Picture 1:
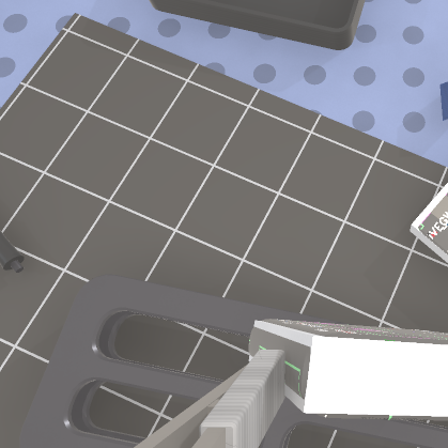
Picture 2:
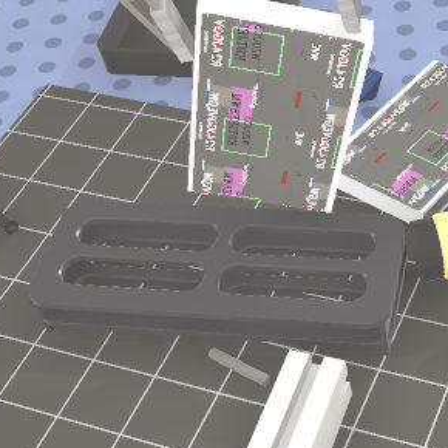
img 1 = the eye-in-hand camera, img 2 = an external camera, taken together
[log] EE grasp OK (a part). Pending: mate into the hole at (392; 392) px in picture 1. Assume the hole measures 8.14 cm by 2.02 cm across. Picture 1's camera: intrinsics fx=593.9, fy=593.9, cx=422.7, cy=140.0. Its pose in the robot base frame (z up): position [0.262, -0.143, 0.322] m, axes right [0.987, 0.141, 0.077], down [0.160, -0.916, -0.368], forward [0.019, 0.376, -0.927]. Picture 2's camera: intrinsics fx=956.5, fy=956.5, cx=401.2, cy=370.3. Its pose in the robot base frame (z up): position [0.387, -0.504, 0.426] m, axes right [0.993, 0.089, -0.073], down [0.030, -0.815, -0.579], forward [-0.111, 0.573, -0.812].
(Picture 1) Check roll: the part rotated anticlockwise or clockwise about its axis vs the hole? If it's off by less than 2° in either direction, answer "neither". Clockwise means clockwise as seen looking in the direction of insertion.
anticlockwise
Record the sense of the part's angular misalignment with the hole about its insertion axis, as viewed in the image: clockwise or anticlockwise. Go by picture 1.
anticlockwise
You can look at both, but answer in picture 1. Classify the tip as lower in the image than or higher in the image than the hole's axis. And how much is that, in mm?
higher, 17.6 mm
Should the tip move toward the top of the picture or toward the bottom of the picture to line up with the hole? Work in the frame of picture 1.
down
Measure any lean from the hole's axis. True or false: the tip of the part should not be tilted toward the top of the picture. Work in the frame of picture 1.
True
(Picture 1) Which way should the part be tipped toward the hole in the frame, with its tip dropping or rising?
dropping
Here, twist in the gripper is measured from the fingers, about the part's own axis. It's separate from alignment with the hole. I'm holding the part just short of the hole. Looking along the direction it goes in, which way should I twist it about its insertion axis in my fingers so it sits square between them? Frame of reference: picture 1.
Counterclockwise
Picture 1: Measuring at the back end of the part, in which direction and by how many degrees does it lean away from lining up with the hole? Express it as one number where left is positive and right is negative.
-17°
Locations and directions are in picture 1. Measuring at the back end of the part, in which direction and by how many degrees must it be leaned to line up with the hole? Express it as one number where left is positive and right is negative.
+17°
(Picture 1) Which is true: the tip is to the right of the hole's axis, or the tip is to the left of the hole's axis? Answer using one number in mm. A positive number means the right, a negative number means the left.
-19.4
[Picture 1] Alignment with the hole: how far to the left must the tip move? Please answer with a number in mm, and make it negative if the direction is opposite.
-19.4
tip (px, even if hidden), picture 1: (347, 346)
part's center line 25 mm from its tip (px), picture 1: (363, 350)
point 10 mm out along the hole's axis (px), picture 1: (393, 392)
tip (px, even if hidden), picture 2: (260, 191)
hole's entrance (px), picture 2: (302, 241)
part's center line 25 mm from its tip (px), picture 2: (265, 160)
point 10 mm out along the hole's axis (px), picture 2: (299, 228)
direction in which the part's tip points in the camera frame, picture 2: [-0.22, 0.49, 0.84]
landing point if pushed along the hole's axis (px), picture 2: (268, 221)
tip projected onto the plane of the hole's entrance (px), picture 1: (349, 348)
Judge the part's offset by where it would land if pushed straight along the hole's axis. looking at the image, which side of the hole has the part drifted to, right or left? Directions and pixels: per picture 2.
left
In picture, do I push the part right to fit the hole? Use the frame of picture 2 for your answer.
Yes
